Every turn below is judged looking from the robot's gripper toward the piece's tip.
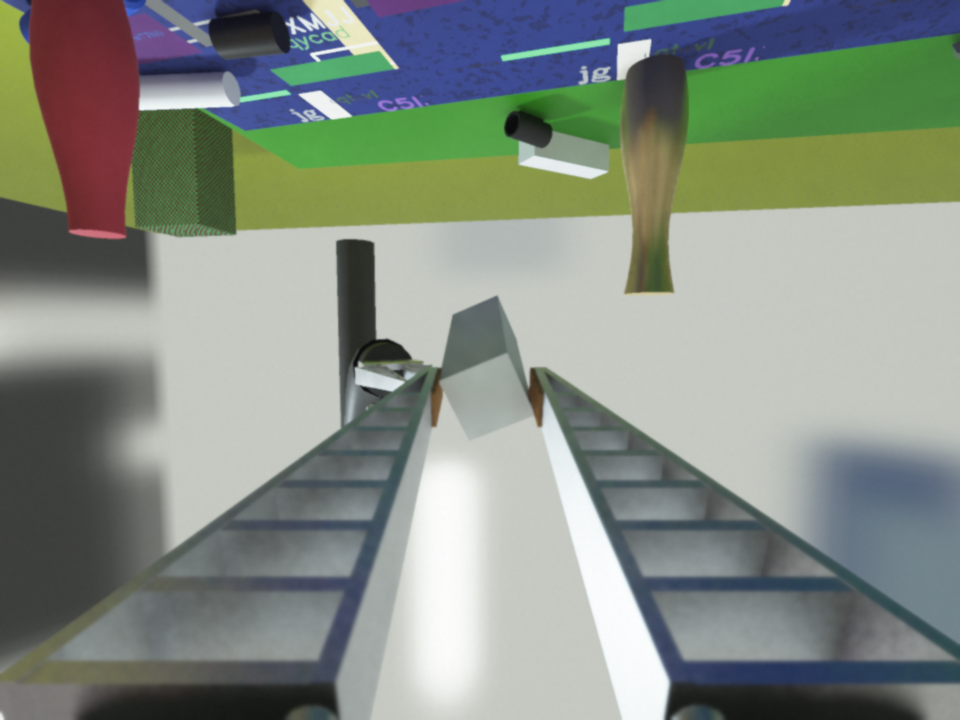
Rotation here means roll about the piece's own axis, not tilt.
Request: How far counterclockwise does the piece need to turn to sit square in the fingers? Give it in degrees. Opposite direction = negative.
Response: -24
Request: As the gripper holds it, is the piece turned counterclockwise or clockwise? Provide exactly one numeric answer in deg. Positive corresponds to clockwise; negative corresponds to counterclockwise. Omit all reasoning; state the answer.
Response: -24
